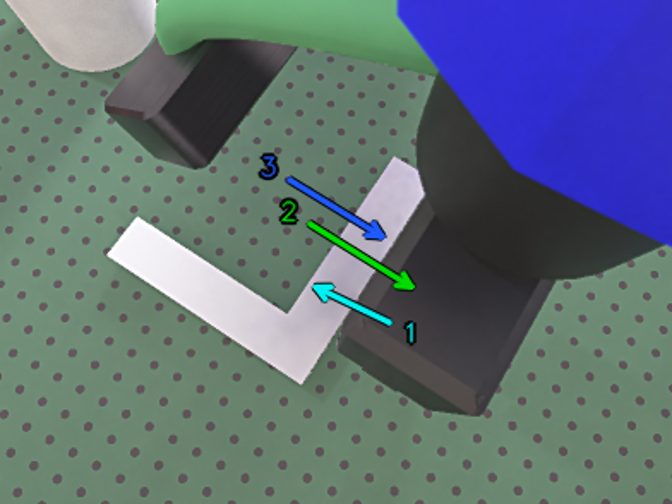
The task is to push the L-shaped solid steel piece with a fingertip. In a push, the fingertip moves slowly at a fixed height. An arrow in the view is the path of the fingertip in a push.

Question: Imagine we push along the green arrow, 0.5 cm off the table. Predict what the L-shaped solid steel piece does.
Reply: It slides, and turns clockwise by about 25° (seen from above).
